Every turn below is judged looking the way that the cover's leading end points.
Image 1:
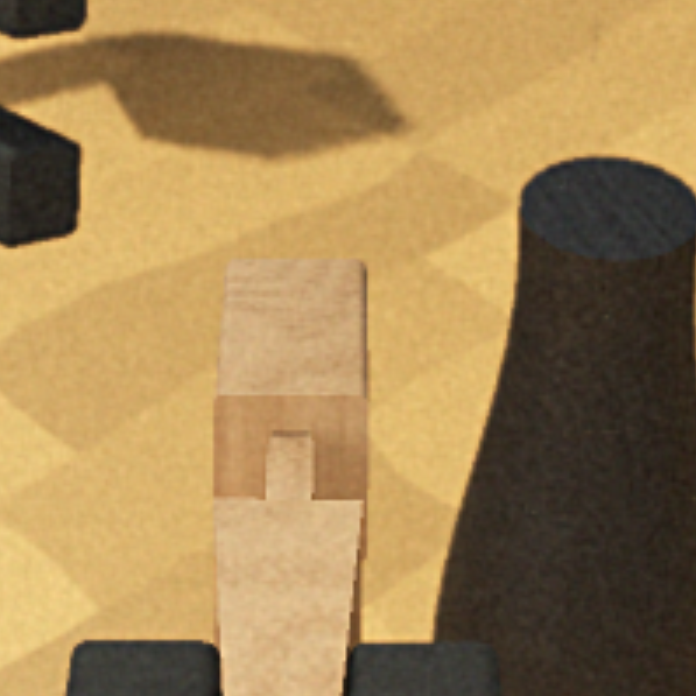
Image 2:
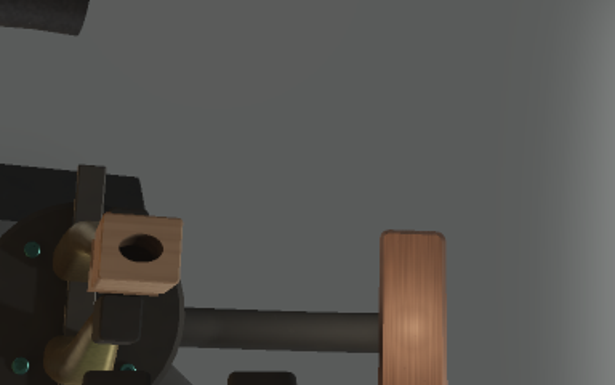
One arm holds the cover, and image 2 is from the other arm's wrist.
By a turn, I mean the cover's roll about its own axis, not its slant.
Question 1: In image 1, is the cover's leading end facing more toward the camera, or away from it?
Away

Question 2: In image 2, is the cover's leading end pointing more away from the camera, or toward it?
Toward
